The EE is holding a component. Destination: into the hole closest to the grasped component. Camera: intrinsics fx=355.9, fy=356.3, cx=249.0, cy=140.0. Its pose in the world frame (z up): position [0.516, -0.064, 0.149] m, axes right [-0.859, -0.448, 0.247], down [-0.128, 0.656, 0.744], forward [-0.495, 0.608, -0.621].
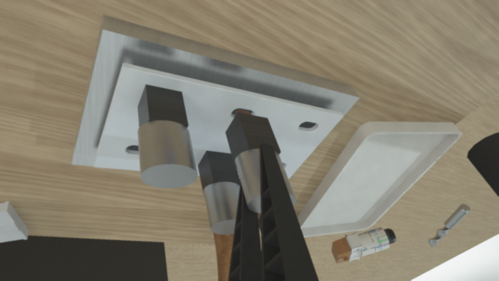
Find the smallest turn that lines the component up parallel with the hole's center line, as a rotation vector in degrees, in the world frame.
[0, 0, 0]
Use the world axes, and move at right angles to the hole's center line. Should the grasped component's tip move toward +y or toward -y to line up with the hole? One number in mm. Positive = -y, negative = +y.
-5
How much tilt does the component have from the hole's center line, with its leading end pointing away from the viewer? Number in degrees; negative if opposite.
0
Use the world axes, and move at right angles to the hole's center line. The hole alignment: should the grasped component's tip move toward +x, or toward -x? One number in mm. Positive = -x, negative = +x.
+5
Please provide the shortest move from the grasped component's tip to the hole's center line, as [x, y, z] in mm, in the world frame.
[-4.5, 5.5, 0.0]
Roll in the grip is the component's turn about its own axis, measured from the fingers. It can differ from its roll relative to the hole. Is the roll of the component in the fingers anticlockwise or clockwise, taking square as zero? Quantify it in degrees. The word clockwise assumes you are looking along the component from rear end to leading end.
0°
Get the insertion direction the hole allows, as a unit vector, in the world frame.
[0.00, 0.00, -1.00]
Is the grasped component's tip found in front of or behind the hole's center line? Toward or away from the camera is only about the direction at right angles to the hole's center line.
in front
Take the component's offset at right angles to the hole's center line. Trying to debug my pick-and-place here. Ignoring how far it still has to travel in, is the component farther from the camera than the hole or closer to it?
Closer
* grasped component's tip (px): [242, 112]
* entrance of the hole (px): [242, 114]
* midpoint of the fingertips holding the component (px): [256, 159]
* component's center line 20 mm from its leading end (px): [252, 142]
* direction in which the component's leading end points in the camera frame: [-0.25, -0.75, 0.62]
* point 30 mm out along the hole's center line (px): [257, 158]
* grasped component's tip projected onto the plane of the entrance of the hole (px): [240, 106]
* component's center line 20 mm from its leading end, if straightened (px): [252, 142]
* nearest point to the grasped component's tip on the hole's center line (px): [245, 121]
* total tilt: 0°
